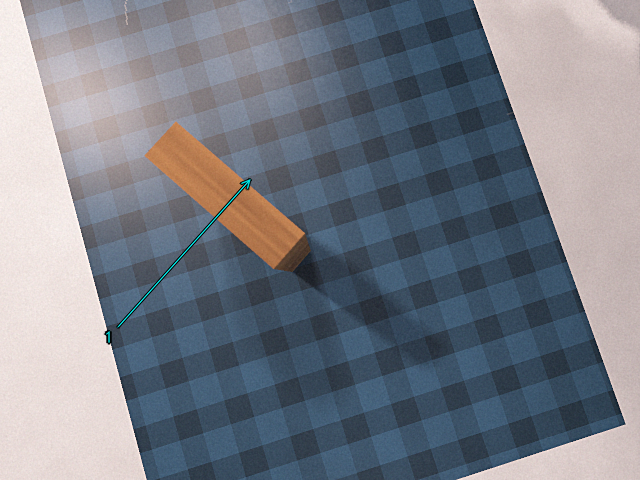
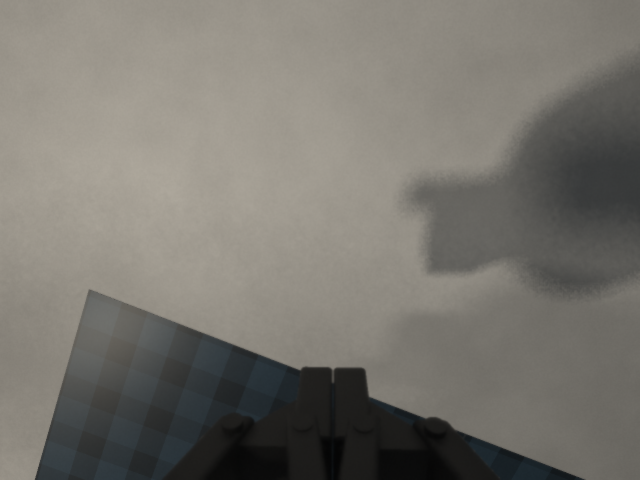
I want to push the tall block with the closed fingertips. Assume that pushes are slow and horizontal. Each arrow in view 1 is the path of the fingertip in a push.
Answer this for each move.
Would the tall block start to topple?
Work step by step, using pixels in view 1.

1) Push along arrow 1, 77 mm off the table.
Center of mass: [247, 214]
Path: [118, 326] to [249, 180]
The push is 77 mm up, and the edge of the base is 7 mm past the center of mass.
Tipping takes table friction over about 0.1, and most tables have more.
Answer: Yes.
